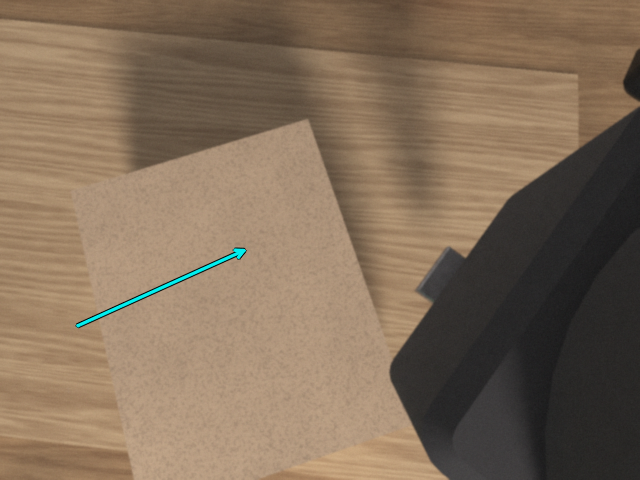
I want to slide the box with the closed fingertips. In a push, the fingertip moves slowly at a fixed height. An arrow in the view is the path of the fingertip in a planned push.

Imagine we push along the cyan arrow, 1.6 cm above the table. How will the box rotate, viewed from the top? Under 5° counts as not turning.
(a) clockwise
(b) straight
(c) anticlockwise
a
